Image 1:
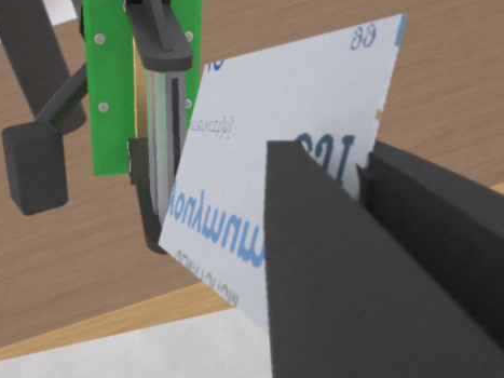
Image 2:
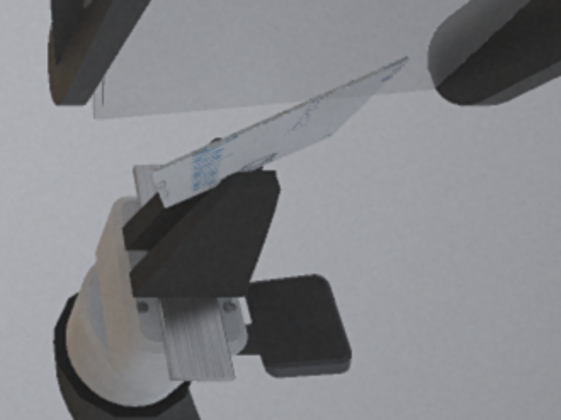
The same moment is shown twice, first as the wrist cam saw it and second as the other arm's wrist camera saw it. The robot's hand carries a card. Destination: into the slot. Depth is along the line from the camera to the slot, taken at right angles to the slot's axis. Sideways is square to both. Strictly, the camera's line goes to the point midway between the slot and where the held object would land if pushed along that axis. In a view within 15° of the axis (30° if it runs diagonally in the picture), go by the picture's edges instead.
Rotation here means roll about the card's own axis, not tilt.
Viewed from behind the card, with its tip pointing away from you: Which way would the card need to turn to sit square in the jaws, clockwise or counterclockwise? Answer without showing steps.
counterclockwise

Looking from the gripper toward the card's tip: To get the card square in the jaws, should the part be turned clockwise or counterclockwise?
counterclockwise

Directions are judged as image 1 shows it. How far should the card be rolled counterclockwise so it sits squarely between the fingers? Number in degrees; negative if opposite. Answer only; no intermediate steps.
16

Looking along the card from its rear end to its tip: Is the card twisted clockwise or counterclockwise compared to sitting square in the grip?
clockwise
